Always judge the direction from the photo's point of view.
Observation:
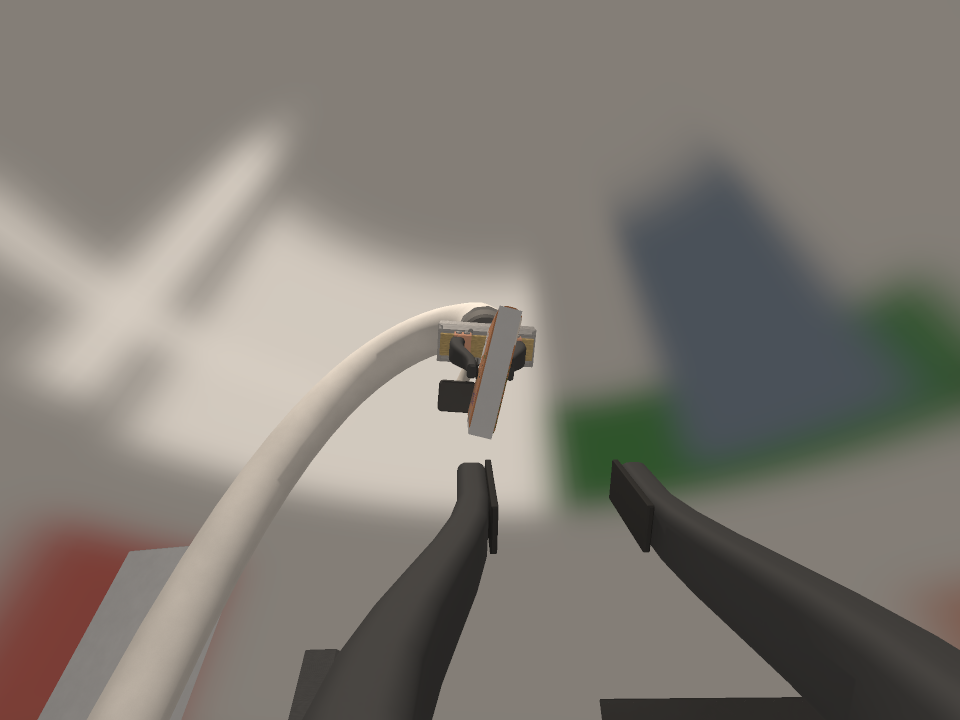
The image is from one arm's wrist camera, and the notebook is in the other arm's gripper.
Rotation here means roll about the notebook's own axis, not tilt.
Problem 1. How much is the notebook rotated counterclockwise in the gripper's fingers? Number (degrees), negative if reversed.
-10
